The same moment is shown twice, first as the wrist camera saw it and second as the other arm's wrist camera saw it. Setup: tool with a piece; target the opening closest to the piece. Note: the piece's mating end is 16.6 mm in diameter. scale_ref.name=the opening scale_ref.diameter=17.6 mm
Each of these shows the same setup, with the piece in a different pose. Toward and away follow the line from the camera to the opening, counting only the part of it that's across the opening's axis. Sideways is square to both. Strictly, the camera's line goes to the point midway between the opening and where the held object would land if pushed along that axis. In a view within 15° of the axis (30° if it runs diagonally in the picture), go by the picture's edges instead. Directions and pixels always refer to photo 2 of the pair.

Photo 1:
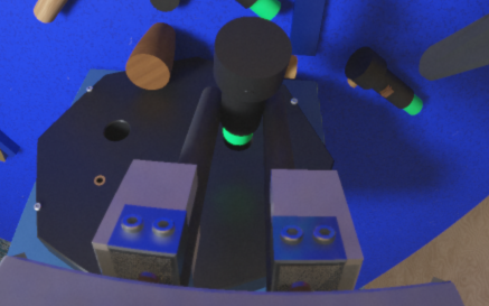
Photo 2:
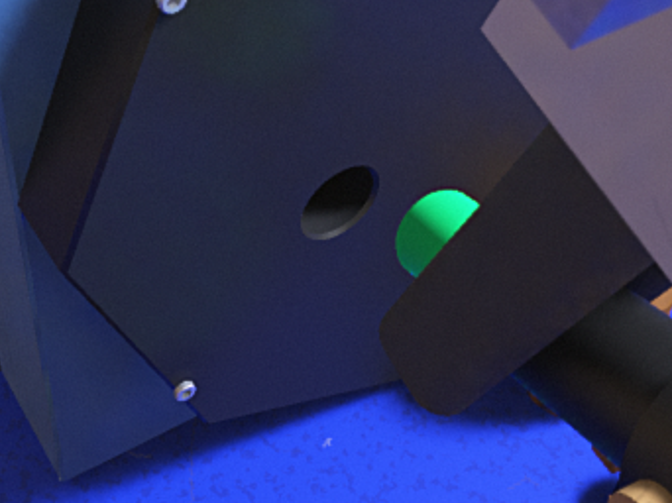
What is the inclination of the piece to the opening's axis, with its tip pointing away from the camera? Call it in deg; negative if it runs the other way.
17.1
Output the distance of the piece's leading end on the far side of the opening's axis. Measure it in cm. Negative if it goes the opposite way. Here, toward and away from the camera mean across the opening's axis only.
-1.48
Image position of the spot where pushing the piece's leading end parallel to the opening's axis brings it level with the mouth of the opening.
x=344, y=142
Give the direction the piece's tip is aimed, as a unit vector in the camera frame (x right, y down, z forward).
[-0.37, -0.36, 0.86]

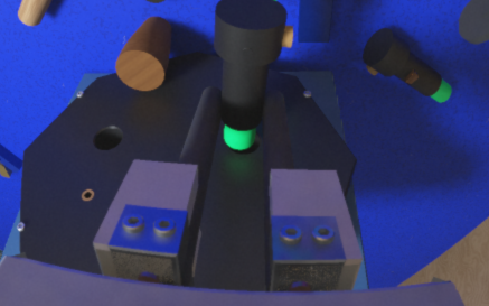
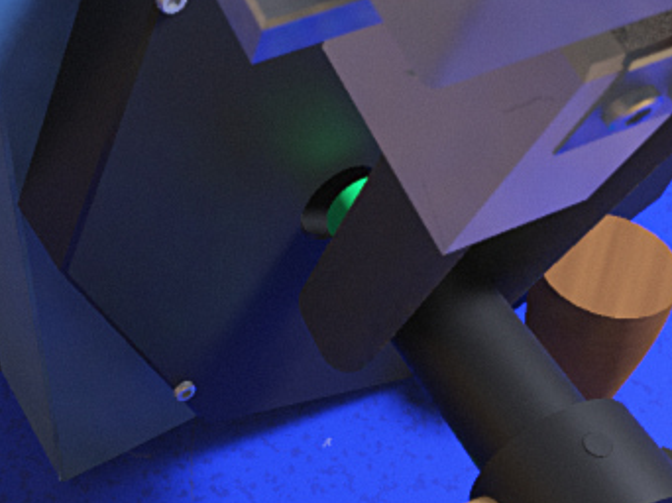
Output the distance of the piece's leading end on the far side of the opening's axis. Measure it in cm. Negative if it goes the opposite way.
-0.01
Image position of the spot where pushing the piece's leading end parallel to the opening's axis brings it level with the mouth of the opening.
x=350, y=194
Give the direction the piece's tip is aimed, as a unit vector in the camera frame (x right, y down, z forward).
[-0.36, -0.62, 0.70]

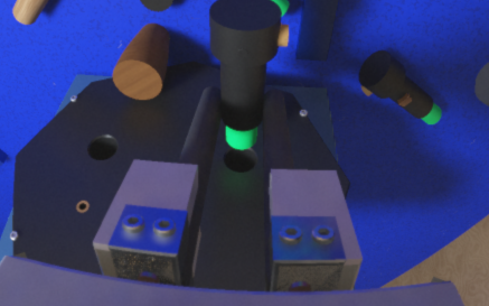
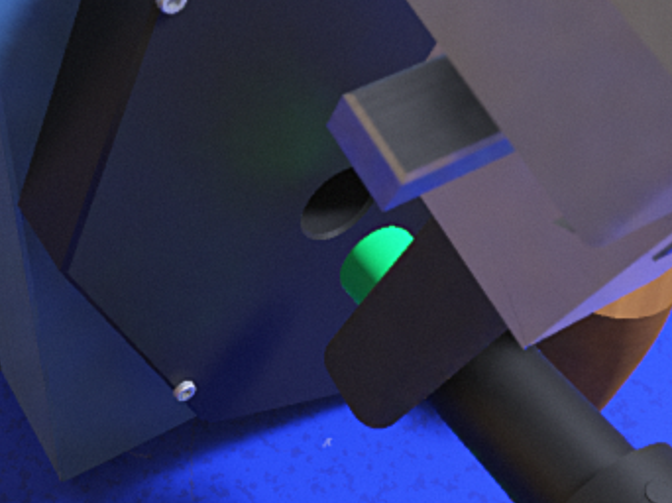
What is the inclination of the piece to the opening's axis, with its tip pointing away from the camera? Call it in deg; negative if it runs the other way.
0.0
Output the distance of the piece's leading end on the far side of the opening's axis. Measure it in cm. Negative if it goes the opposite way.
0.43
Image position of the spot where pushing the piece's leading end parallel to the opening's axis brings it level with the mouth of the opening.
x=338, y=220
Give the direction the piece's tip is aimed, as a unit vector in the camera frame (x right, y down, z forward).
[-0.47, -0.58, 0.66]
